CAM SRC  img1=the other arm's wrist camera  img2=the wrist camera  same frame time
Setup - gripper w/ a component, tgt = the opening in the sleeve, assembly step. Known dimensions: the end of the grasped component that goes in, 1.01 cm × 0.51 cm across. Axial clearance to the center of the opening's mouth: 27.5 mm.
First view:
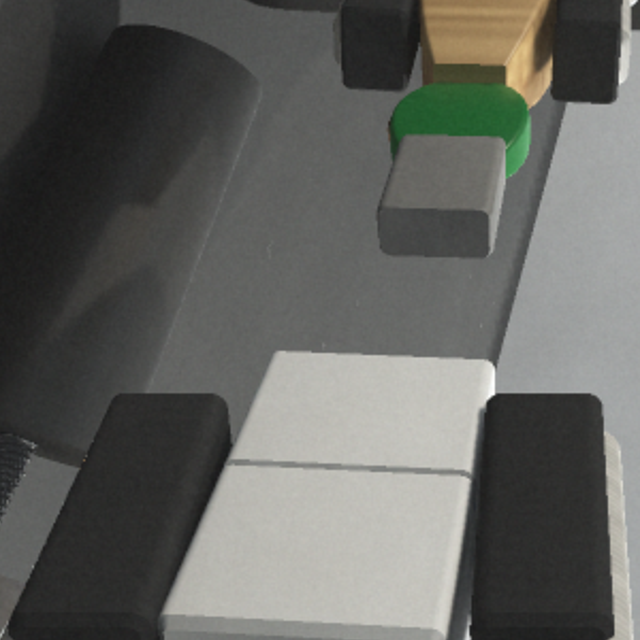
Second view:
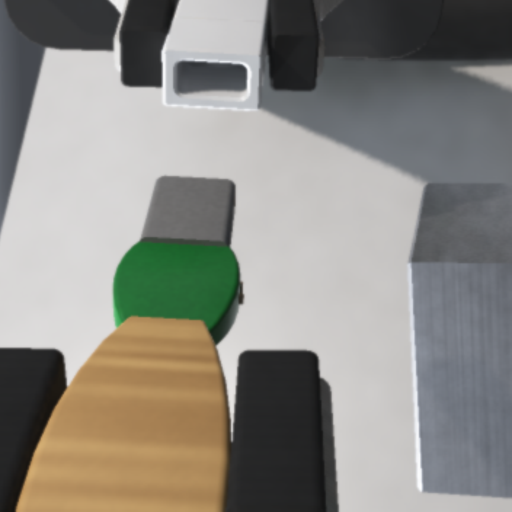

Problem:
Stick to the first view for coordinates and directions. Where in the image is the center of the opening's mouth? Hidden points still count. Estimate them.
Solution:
[386, 413]
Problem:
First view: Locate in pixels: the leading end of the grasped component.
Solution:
[434, 233]
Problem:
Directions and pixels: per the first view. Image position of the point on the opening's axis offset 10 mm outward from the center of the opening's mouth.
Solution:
[410, 329]
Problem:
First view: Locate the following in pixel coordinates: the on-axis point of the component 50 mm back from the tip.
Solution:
[491, 12]
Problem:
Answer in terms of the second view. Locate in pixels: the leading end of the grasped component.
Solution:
[195, 193]
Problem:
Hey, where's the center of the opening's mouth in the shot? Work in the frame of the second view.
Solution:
[211, 80]
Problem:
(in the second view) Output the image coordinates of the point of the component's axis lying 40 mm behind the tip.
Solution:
[148, 439]
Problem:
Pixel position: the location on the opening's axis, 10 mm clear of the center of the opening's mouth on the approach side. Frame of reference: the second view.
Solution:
[204, 112]
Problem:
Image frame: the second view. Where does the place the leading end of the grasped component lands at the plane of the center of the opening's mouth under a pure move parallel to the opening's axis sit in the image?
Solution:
[217, 92]
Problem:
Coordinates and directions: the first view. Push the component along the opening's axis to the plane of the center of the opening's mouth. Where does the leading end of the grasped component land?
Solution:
[375, 437]
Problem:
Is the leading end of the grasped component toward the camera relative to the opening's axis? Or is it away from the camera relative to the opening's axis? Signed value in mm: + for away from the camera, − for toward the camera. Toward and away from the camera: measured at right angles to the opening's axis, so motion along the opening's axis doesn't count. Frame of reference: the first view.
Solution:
2
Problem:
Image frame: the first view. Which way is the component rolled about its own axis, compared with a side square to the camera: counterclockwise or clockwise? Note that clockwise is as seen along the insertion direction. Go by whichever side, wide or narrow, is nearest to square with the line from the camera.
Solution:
Clockwise
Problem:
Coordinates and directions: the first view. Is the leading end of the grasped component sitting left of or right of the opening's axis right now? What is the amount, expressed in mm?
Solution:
0 mm
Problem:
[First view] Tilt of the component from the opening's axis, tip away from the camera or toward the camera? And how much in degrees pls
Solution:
Away, 1 degree
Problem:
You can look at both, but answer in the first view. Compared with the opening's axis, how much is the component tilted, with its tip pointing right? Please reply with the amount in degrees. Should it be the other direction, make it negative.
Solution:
1
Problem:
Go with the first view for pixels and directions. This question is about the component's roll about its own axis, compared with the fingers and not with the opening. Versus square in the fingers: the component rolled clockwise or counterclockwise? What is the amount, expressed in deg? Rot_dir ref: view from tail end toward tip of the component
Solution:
Clockwise, 3 degrees
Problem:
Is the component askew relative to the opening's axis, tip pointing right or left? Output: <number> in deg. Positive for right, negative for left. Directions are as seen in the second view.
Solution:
0
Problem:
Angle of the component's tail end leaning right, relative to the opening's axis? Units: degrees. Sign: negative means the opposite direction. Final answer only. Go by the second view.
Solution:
0
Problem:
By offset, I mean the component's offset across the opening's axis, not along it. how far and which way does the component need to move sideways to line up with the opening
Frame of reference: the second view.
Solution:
1 mm left
